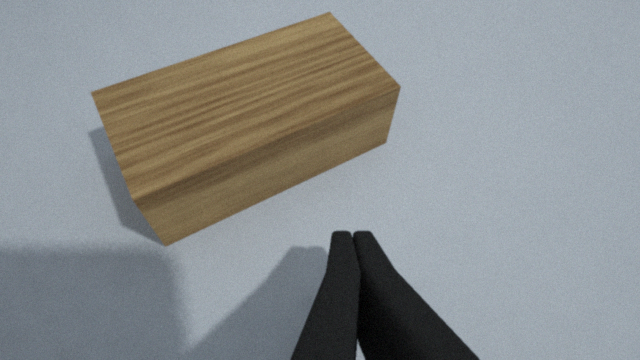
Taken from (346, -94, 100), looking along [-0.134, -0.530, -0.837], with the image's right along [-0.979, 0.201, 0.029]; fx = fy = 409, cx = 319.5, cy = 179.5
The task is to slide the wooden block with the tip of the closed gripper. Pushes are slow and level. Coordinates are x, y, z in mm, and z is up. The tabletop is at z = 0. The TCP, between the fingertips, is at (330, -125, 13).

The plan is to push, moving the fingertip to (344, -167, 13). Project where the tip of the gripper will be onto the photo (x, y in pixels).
(263, 132)

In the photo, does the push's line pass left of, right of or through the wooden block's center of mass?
Through it

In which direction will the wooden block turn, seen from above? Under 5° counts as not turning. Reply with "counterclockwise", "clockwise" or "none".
none

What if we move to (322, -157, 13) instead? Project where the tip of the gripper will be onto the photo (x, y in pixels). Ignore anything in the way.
(348, 149)

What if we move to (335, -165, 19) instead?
(298, 118)

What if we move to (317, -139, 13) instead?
(385, 202)
